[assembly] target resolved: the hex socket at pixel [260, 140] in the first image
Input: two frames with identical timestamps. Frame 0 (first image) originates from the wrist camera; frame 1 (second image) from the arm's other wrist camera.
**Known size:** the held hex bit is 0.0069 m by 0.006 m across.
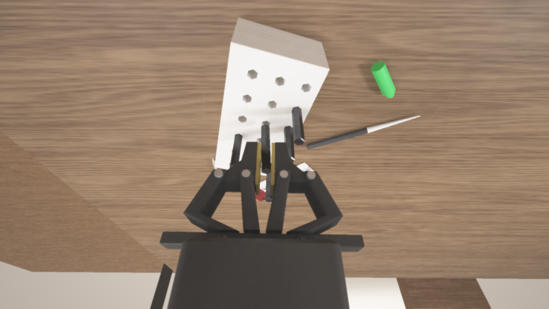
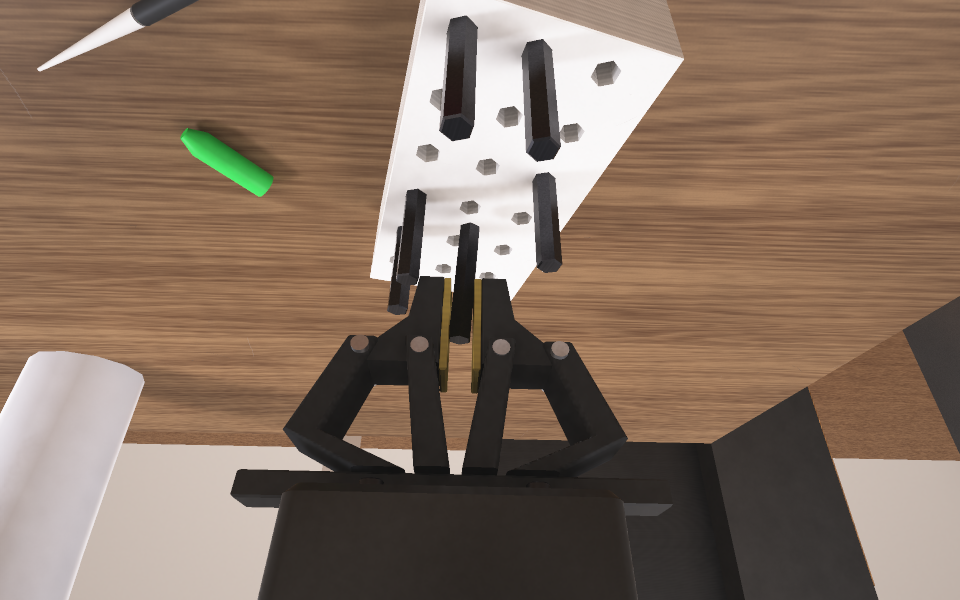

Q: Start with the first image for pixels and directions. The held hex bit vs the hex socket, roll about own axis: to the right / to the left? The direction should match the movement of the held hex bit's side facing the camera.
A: Left
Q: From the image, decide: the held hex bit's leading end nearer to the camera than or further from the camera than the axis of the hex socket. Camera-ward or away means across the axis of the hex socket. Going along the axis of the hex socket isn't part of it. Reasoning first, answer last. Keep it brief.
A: The first image: tip at (265, 127), hex socket at (260, 140)
The second image: tip at (470, 228), hex socket at (487, 167)
Let g be the gap along the axis, d the offset away from the first image's camera, and s the offset to the right in the first image
s ≈ 3.1 mm
In the first image it looks -9.8 mm out along the axis: 0.72 g + 0.69 d - 0.01 s = -9.8
In the second image it looks 18.7 mm out along the axis: 0.7 g - 0.71 d - 0.08 s = 18.7
Solving: g = 6.2 mm, d = -20.6 mm
So: Nearer
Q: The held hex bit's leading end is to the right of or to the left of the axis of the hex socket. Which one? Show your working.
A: Tip at (265, 127), hex socket at (260, 140)
Gap along the axis ≈ 6.3 mm
Pushed straight in, it lands at (265, 121)
Its miss has a component of 4.0 px to the right
Scale that way ≈ 1.31 px/mm
Offset = 4.0 / 1.31 = 3.1 mm
So: Right
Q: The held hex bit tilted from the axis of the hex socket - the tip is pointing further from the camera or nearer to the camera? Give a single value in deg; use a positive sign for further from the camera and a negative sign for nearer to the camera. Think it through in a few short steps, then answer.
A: If it were straight, the held hex bit would be seen about 43° from end-on
It's seen about 42° from end-on
Its back end leans 43 - 42 = 1° nearer to the camera, so its tip points further from the camera
So: 1
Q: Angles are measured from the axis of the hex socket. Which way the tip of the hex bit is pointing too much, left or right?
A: It points too much to the left.
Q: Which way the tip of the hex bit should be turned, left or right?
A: It should be turned to the right.
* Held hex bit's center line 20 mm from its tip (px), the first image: (265, 147)
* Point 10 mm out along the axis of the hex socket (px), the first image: (259, 150)
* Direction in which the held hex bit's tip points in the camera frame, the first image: [-0.05, -0.74, 0.67]
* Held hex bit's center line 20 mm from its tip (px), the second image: (464, 281)
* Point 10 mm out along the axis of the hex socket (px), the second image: (487, 193)
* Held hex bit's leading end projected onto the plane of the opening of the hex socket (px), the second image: (470, 212)
